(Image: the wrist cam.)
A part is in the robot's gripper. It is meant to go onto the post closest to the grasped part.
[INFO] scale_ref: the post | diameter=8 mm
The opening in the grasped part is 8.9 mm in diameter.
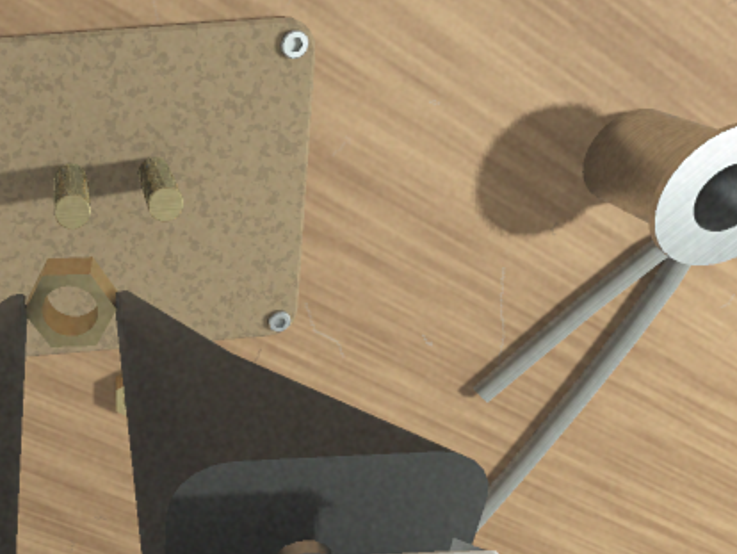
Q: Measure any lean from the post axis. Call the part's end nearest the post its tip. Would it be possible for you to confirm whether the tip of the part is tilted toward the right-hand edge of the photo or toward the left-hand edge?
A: It is tilted toward the right-hand edge.

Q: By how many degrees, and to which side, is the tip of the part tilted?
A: 6° to the right

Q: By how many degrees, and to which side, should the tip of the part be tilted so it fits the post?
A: 6° to the left
